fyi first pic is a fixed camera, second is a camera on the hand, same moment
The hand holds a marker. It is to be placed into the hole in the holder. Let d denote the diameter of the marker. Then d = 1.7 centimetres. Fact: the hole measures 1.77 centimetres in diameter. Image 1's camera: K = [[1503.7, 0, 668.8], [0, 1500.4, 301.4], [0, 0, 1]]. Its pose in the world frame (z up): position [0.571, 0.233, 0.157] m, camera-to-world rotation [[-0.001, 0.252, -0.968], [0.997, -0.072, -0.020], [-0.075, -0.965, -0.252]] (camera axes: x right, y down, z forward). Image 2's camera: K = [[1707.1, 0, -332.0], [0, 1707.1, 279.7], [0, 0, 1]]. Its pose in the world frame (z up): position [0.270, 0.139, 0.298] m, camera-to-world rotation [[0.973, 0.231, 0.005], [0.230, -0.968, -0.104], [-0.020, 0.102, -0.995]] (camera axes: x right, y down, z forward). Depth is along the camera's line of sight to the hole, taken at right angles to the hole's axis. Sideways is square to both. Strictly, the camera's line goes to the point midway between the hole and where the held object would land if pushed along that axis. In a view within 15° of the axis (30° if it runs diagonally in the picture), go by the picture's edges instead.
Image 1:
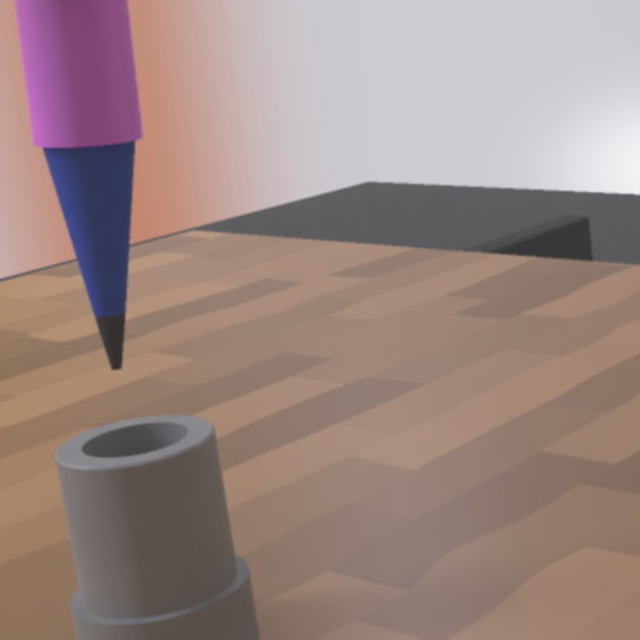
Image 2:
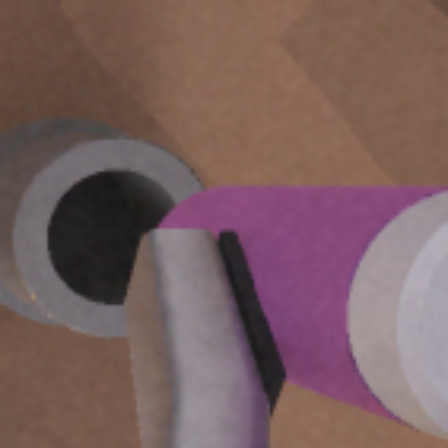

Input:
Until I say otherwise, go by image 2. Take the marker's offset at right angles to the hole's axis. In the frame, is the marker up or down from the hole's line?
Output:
It's down from the line in the frame.
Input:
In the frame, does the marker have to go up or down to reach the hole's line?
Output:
It has to go up in the frame.
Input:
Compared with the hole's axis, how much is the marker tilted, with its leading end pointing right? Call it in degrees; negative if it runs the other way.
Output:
1
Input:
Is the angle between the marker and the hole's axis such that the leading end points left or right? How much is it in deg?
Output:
1° right
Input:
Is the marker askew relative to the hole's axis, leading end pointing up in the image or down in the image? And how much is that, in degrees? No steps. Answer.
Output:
3° down
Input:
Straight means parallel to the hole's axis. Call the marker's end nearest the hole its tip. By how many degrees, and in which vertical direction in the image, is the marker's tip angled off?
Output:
3° down
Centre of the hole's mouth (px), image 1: (135, 439)
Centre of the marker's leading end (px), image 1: (116, 368)
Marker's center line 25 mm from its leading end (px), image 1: (99, 224)
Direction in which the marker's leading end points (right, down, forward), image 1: [0.04, 0.97, 0.22]
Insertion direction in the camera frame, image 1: [0.08, 0.96, 0.25]
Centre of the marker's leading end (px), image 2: (140, 254)
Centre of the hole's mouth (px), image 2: (115, 237)
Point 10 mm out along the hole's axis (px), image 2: (134, 243)
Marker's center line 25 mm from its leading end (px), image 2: (194, 263)
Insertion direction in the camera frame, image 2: [0.02, -0.10, 0.99]
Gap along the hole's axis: 12.9 mm
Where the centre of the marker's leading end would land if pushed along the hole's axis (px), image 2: (114, 245)
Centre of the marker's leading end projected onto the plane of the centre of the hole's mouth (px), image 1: (129, 440)
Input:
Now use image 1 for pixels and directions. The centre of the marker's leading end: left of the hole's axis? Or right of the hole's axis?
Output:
Left
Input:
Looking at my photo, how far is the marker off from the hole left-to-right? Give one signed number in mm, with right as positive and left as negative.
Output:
-1.0 mm
